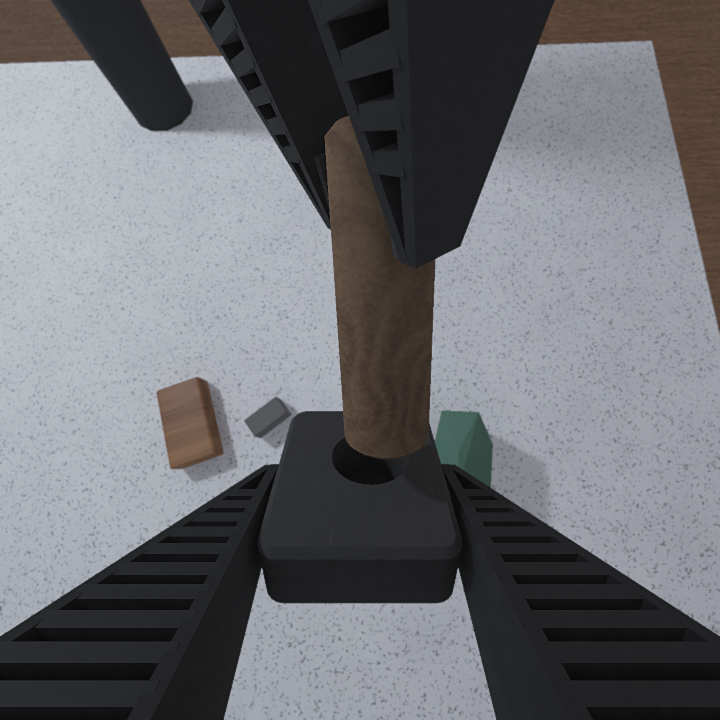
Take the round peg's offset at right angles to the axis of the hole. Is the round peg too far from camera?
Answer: No
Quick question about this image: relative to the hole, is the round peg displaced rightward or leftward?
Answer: It's displaced rightward.
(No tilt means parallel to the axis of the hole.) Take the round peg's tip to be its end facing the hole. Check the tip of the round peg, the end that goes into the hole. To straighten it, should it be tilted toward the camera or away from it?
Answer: Away from it
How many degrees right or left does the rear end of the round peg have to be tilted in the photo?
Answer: 3° right.
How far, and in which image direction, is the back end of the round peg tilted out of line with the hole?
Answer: 3° to the left
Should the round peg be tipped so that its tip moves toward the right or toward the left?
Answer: Its tip should move toward the left.
